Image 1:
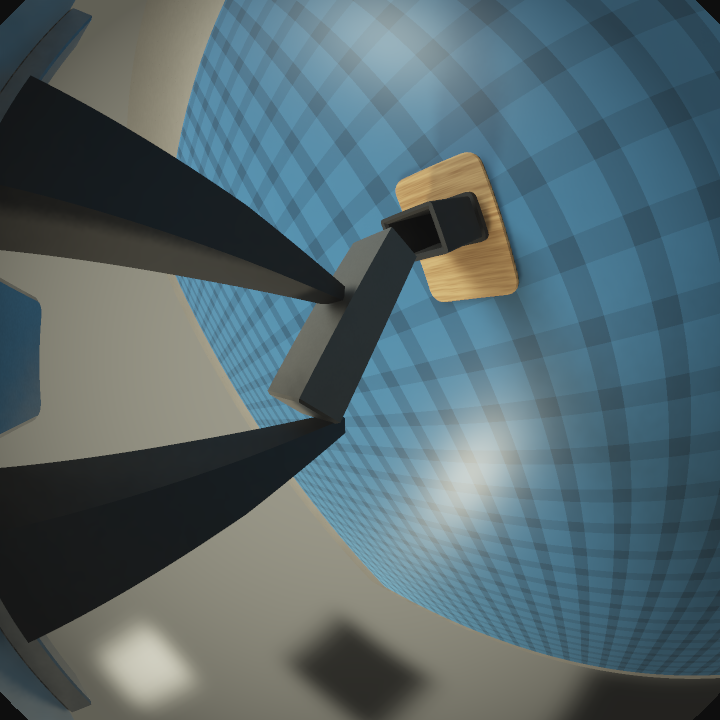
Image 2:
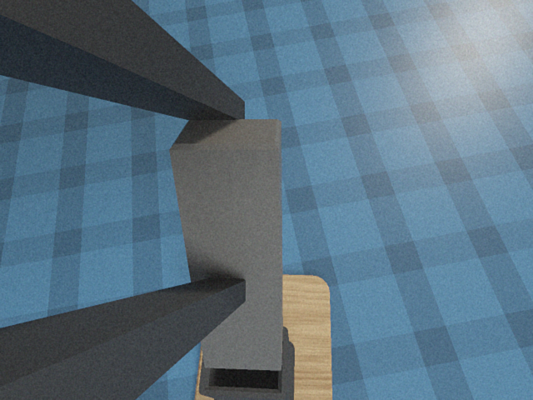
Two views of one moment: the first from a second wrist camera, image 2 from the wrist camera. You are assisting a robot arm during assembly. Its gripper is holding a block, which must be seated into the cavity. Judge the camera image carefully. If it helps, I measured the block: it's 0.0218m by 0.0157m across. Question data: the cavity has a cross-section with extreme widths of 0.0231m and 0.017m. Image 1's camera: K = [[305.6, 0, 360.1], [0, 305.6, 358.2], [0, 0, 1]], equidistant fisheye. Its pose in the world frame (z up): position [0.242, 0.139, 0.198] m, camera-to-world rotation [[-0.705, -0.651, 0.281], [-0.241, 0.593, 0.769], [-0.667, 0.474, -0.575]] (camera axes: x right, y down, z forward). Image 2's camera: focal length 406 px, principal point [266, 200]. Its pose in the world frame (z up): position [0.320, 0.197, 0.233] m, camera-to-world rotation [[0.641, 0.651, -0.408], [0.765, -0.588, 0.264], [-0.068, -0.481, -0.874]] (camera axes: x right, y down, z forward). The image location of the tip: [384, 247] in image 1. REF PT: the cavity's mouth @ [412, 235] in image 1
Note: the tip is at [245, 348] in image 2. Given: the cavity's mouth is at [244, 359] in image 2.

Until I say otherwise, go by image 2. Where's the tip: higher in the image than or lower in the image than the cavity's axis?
higher
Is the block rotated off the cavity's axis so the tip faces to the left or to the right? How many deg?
2 degrees left
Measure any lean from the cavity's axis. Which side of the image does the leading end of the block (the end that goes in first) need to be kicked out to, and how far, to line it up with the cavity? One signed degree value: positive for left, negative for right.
-2°
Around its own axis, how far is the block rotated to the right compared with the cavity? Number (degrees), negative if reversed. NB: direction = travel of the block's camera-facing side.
+1
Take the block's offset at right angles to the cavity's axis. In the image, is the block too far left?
No
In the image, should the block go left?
Yes
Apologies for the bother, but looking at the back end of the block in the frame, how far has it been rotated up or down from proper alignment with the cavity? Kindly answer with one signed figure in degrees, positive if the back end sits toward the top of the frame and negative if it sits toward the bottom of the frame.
+30°
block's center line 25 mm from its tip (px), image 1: [359, 295]
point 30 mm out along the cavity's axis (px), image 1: [366, 251]
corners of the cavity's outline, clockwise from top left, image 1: [386, 224], [427, 209], [441, 247], [399, 259]
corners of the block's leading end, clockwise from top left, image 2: [216, 328], [280, 330], [278, 369], [208, 367]
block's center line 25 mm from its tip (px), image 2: [241, 286]
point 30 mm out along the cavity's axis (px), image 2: [231, 344]
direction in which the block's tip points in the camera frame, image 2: [0.03, 0.86, 0.52]
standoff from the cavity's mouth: 17 mm
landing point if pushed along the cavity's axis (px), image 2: [251, 356]
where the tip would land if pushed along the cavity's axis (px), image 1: [409, 239]
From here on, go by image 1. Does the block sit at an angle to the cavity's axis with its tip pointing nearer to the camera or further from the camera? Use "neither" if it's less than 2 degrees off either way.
neither
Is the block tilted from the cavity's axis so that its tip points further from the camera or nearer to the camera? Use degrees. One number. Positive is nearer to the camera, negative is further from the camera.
+1
